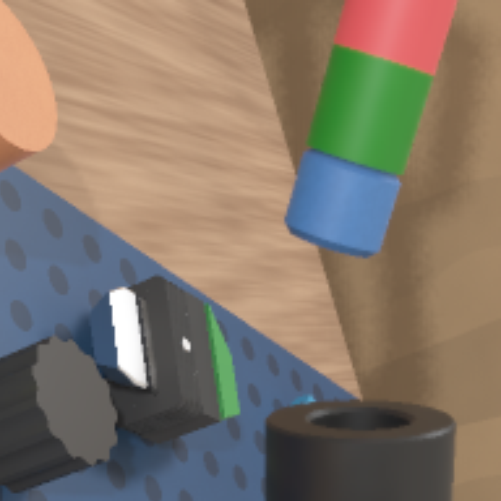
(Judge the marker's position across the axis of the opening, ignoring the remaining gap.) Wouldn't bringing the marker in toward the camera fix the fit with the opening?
Yes
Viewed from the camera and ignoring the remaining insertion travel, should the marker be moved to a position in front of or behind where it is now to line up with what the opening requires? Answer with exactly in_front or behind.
in_front
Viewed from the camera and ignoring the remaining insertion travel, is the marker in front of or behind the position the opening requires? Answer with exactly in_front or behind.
behind
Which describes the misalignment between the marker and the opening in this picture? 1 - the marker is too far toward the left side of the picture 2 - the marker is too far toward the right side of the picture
1
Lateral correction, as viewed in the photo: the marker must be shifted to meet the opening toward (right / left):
Right
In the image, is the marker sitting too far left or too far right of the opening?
Left
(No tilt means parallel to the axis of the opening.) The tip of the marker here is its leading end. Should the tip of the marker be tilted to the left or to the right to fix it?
The tip should be tilted to the right.
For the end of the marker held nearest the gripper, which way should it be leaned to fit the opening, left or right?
left
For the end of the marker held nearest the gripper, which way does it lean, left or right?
right
